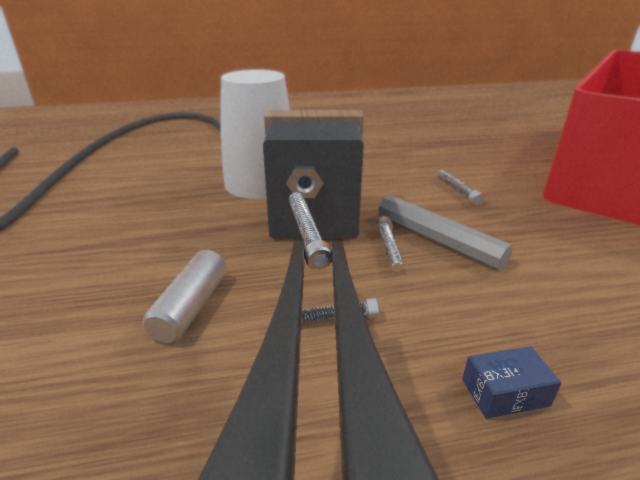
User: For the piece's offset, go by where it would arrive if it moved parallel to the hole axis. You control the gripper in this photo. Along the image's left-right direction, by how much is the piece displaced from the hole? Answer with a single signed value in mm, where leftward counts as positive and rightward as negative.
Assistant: +3.3 mm

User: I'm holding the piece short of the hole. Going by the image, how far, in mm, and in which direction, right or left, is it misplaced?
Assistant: 3.3 mm, left

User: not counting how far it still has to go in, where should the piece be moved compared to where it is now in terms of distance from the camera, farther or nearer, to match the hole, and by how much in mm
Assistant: farther, 10.4 mm

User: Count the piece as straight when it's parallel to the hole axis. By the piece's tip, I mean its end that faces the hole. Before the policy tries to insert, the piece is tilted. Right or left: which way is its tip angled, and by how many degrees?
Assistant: Left, 13.3 degrees

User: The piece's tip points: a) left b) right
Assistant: a

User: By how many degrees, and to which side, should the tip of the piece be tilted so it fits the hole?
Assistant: 13.3° to the right
